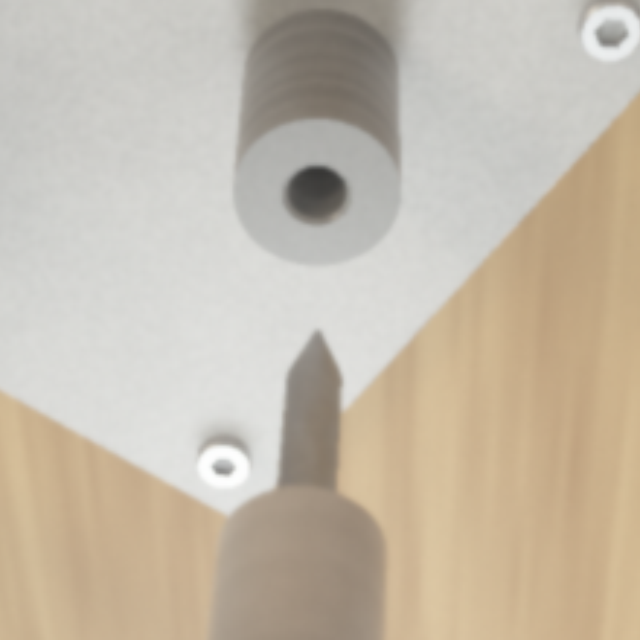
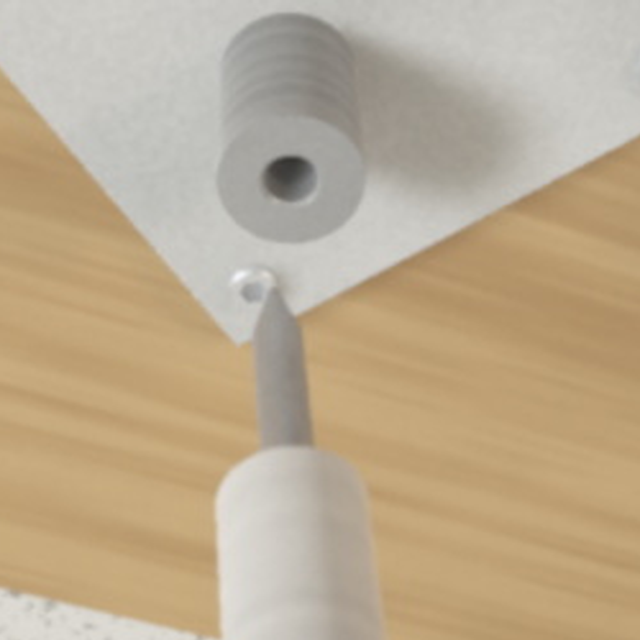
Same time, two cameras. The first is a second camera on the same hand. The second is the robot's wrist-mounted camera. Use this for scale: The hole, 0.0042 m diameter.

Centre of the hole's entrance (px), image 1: [316, 194]
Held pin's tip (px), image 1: [317, 332]
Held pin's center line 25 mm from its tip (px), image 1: [300, 580]
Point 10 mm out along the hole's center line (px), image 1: [314, 277]
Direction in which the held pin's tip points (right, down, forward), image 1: [0.06, -0.67, 0.74]
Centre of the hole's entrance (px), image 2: [291, 181]
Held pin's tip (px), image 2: [273, 289]
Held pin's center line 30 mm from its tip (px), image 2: [299, 585]
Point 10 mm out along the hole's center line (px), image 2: [292, 258]
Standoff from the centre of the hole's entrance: 14 mm
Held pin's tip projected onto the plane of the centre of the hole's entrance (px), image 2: [272, 179]
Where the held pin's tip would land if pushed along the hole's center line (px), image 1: [321, 213]

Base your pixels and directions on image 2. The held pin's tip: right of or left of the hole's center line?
Left

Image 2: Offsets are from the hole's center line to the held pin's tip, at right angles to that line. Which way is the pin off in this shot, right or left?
It's off to the left.

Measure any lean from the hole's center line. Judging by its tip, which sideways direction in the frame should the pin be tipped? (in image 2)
Right

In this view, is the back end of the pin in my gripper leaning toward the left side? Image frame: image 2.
No

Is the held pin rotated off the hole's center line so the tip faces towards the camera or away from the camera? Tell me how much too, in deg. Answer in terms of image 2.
0 degrees

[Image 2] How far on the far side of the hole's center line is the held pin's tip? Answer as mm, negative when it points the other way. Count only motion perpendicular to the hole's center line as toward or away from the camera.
0

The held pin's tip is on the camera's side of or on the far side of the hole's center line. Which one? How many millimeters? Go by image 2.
0 mm

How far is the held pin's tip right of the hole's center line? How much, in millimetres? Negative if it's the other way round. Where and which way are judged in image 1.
0
